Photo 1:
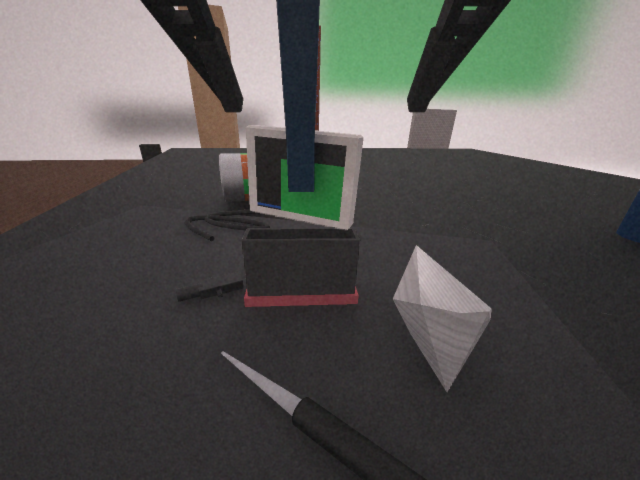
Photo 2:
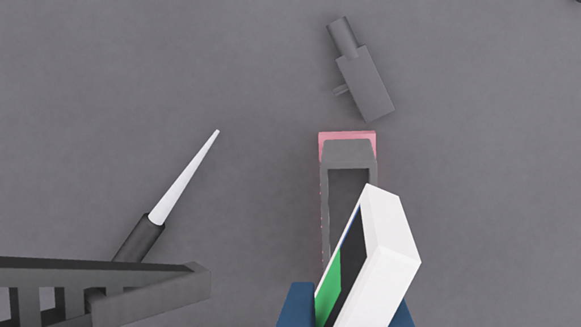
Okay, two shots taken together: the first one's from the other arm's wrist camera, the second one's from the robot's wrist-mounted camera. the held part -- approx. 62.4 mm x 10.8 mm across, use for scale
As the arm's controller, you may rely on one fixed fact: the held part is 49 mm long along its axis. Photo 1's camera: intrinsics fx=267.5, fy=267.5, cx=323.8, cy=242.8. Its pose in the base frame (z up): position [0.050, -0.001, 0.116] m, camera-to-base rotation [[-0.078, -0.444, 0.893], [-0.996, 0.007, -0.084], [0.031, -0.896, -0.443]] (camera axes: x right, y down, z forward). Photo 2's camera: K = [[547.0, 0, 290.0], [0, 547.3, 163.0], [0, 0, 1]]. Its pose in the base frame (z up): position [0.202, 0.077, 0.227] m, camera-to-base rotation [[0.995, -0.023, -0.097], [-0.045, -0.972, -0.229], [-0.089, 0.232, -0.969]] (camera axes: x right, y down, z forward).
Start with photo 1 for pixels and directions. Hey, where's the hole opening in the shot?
x=301, y=233
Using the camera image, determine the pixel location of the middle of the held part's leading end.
x=300, y=218
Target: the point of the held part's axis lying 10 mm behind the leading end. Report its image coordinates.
x=300, y=202
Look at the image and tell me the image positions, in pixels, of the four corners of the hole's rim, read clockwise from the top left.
x=249, y=229, x=351, y=229, x=355, y=238, x=245, y=239
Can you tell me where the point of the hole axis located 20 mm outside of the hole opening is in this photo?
x=301, y=202
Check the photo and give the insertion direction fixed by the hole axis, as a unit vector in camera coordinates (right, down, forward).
[-0.03, 0.90, 0.44]
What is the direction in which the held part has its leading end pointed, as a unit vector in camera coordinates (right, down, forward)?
[-0.07, 0.90, 0.43]
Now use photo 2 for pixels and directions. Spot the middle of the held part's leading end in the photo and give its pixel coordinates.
x=342, y=271
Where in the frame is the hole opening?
x=350, y=259
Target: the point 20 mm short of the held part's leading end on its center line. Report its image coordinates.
x=343, y=301
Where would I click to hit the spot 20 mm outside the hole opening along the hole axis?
x=351, y=285
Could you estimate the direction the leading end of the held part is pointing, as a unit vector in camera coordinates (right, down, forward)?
[0.08, -0.27, 0.96]
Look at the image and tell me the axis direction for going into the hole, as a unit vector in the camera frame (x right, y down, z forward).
[0.09, -0.23, 0.97]
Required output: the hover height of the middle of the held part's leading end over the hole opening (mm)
11.2
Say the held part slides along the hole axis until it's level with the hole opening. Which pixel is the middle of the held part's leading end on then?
x=342, y=257
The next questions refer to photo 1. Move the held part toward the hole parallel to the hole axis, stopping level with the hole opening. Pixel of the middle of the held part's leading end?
x=300, y=235
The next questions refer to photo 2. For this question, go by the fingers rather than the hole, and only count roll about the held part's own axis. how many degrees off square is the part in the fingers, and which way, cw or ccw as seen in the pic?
25° cw
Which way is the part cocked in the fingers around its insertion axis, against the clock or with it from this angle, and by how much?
With the clock, 25°
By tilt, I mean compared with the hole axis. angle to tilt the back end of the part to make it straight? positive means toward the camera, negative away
+2°
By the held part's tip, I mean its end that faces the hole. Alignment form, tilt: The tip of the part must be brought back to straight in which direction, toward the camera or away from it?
The tip must be brought back 2° away from the camera.
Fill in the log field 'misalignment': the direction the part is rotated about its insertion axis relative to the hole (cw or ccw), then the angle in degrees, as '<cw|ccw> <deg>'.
cw 25
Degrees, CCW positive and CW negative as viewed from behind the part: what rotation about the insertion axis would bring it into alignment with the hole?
25°
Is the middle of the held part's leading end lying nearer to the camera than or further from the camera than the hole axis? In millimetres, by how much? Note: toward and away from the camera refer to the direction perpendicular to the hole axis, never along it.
0.9 mm nearer
